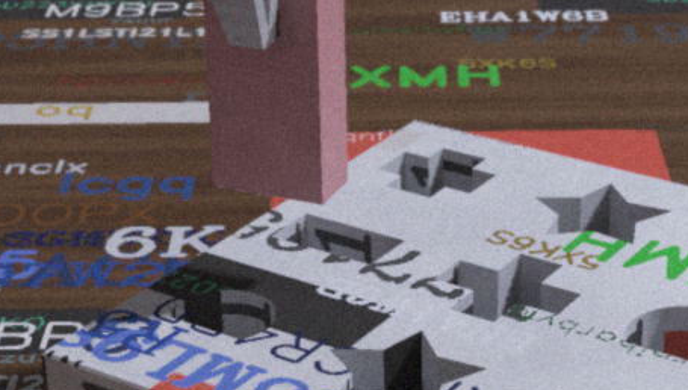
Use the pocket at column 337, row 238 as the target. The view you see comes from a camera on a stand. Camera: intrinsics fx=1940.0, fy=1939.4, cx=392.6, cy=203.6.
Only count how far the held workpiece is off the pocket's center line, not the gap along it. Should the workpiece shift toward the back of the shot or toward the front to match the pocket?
Toward the back
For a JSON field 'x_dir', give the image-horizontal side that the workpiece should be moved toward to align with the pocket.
right
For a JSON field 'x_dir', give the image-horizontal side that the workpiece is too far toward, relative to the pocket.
left
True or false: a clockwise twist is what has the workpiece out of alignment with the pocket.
False
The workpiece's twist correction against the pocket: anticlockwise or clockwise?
The twist correction is clockwise.
